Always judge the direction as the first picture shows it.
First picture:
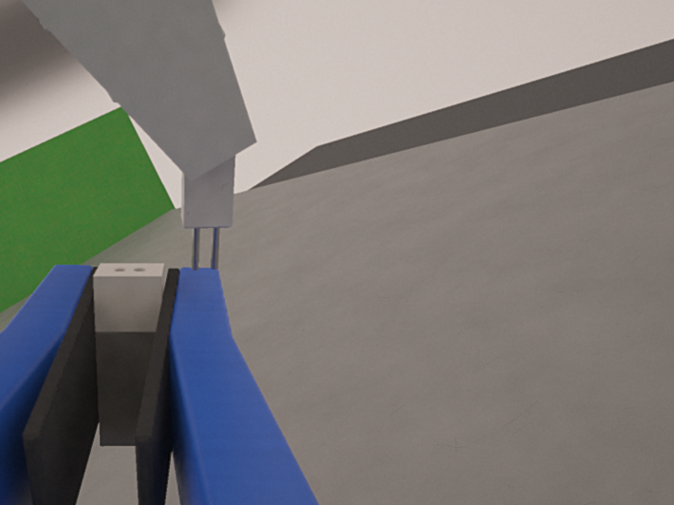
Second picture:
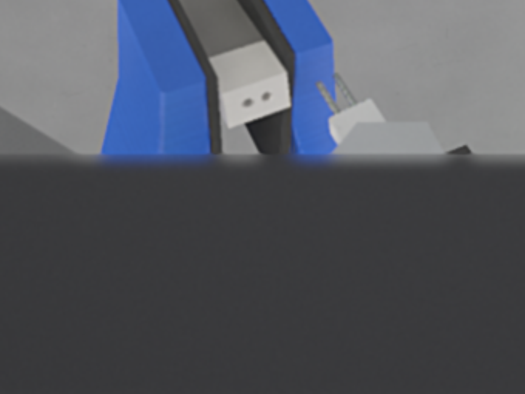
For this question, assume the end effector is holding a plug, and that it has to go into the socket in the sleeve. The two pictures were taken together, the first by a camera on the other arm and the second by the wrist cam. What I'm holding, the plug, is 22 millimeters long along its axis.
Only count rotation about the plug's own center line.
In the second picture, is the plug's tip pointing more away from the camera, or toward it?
Away

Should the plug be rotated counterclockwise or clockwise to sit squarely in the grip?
Clockwise

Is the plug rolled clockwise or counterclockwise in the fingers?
Counterclockwise
